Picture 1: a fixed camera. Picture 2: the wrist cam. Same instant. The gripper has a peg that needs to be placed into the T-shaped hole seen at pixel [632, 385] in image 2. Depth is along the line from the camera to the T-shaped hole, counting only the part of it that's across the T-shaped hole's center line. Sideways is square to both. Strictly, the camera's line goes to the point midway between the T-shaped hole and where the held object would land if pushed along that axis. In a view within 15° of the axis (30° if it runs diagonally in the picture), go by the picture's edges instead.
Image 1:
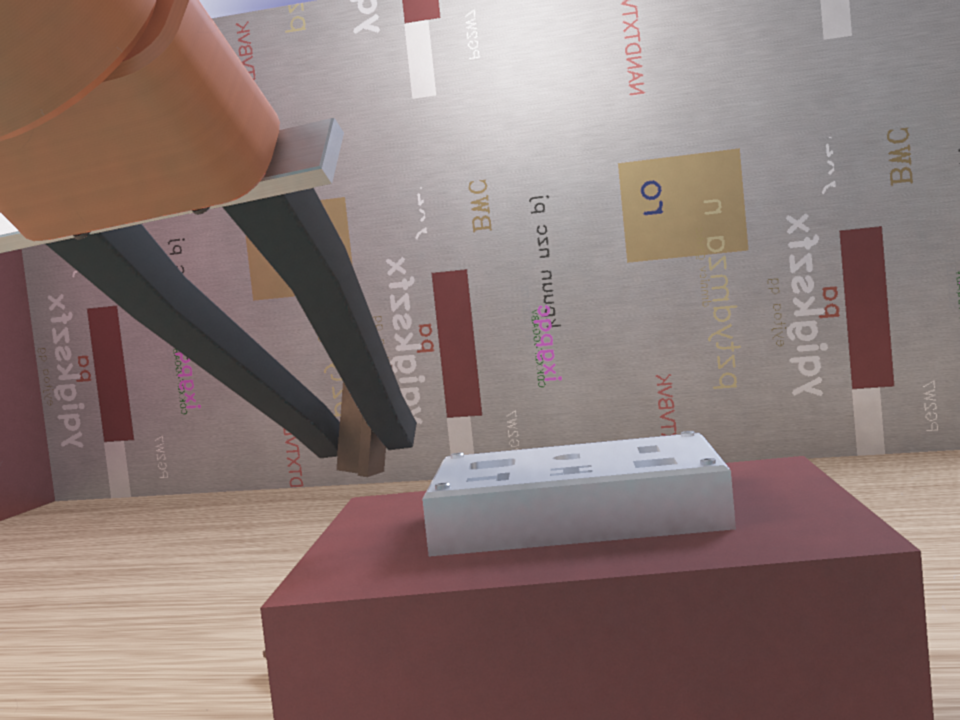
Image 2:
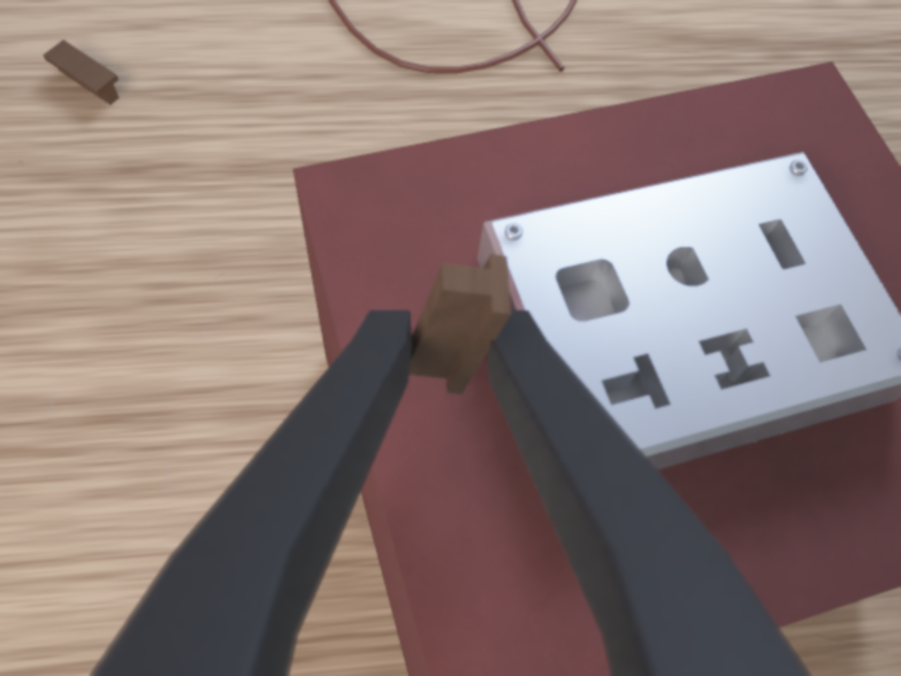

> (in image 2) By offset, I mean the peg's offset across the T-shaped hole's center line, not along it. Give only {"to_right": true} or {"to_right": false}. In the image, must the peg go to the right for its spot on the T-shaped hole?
{"to_right": true}

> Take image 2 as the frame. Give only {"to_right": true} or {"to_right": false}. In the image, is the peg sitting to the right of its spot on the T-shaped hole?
{"to_right": false}

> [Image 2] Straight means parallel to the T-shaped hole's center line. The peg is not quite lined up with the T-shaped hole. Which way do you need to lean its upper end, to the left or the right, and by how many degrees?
To the left, 8°

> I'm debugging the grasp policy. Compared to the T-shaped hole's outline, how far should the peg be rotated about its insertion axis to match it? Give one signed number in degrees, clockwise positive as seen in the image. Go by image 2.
-17°

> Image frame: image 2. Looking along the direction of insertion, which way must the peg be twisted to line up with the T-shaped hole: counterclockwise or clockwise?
counterclockwise

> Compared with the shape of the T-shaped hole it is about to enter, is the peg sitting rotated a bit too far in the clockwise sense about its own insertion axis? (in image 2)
Yes

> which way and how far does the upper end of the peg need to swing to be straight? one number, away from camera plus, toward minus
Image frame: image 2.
-7°
